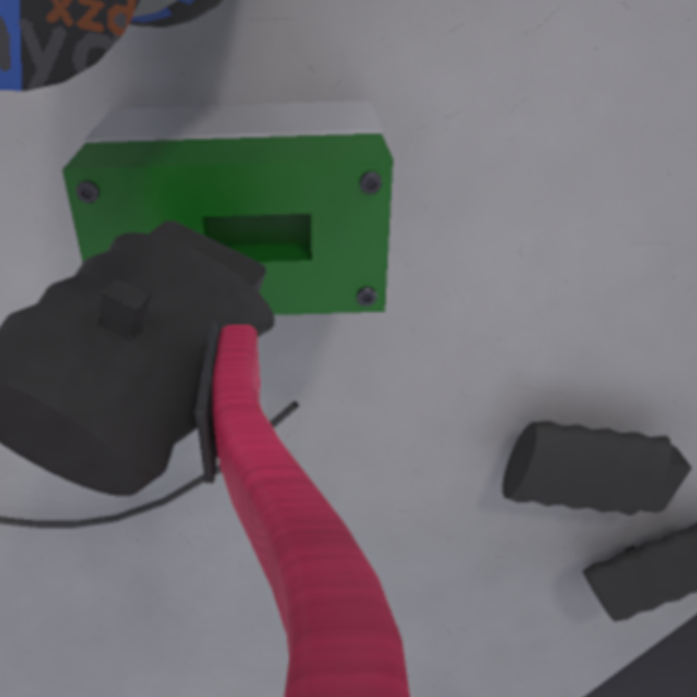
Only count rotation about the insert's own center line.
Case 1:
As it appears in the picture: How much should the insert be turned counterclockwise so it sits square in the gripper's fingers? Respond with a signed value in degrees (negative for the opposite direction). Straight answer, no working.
20
